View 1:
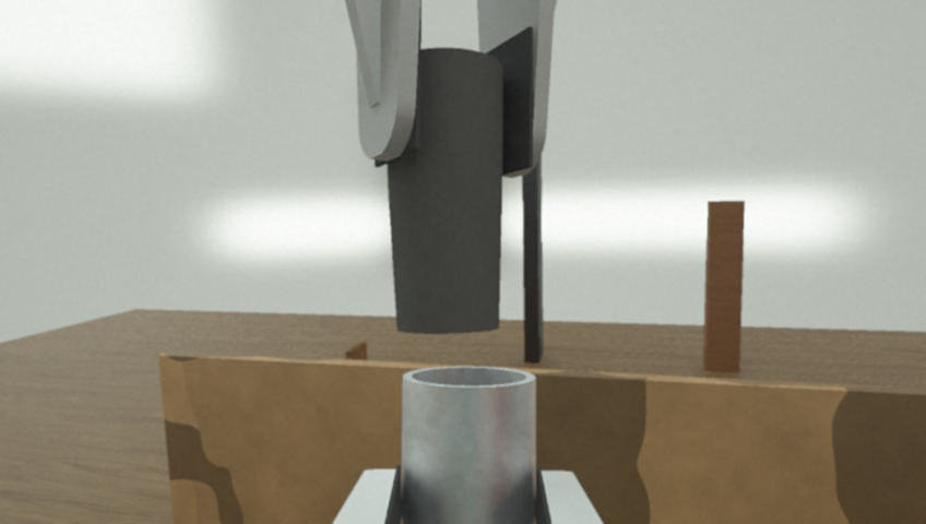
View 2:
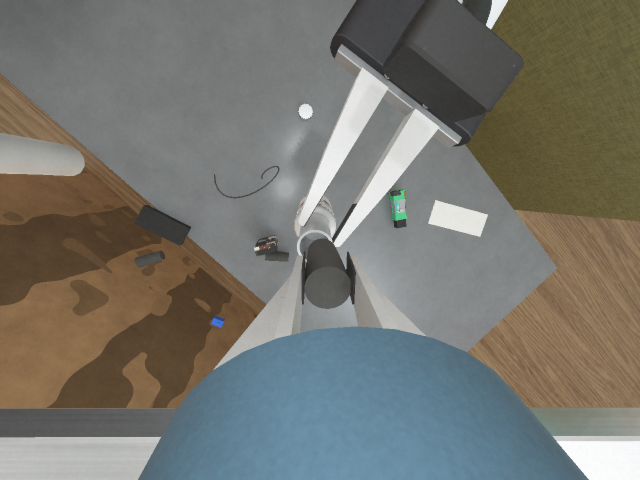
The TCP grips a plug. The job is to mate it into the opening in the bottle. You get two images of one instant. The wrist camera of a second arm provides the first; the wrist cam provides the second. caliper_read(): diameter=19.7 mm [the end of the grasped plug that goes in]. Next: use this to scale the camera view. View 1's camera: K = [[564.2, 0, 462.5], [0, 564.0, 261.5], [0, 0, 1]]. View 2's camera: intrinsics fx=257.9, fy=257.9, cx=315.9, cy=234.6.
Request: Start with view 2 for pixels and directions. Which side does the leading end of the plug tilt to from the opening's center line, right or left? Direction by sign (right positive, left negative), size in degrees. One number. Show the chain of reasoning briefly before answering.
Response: Leading end at [322, 252]
30 mm back along its center line: [325, 273]
If it were straight, that would be at [323, 273]
The difference has a component of 2.0 px right
At about 2.01 px/mm, that's 2.0 / 2.01 = 1.0 mm
Its rear end leans asin(1.0 / 30) = 2° that way, so its leading end points left
=> -2
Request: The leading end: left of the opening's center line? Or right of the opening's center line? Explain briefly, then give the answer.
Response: Leading end at [322, 252], opening at [315, 247]
Gap along the axis ≈ 8.4 mm
Pushed straight in, it lands at [321, 247]
Its miss has a component of 6.6 px right
Scale that way ≈ 1.56 px/mm
Offset = 6.6 / 1.56 = 4.2 mm
=> right
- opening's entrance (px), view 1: [469, 375]
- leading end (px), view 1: [448, 328]
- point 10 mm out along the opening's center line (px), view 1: [469, 318]
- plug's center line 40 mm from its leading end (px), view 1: [443, 99]
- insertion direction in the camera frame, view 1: [-0.01, 1.00, -0.04]
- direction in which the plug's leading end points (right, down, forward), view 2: [-0.04, -0.29, 0.96]
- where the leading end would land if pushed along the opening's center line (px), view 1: [447, 377]
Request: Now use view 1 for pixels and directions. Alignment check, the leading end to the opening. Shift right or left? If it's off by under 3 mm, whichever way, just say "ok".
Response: right
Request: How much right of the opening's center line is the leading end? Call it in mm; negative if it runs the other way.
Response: -3.7
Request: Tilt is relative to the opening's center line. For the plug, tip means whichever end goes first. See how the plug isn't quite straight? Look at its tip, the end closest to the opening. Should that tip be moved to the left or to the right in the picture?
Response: Left
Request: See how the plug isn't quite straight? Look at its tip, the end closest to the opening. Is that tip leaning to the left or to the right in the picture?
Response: Right
